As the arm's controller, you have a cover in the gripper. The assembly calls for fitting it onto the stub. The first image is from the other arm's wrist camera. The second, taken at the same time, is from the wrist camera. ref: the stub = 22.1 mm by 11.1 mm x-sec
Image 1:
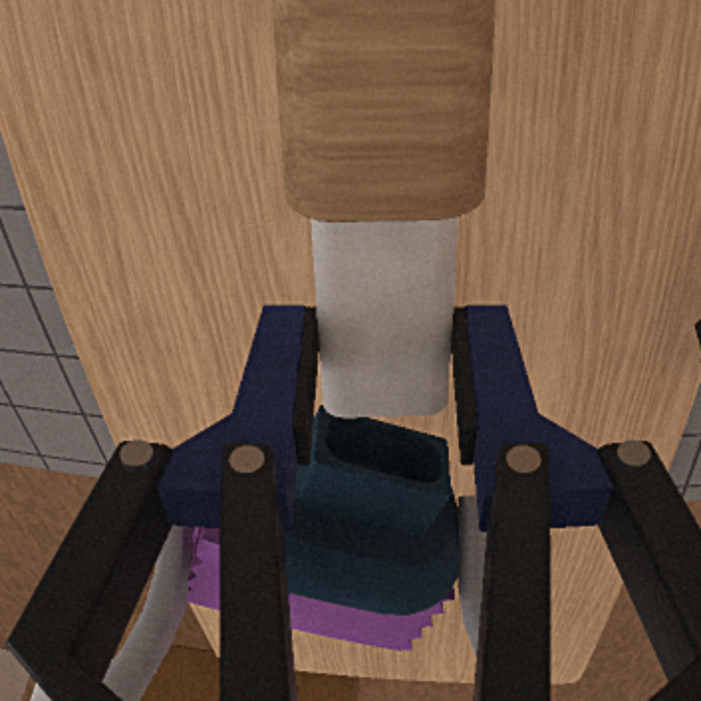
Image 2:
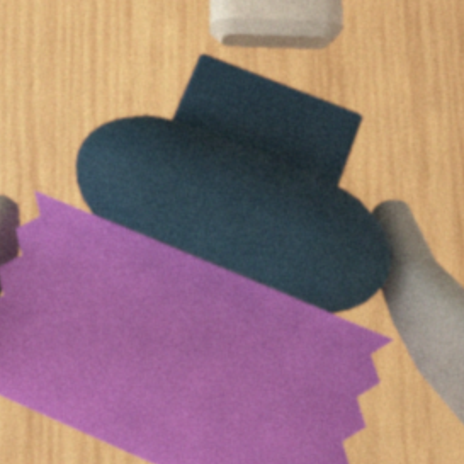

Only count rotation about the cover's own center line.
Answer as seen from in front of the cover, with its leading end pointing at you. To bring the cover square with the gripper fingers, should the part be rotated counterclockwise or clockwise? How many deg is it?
0°
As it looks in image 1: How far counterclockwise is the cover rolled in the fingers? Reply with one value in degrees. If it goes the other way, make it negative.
0
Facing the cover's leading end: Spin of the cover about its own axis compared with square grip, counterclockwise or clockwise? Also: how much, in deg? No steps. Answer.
0°
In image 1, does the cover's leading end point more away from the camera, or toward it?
toward
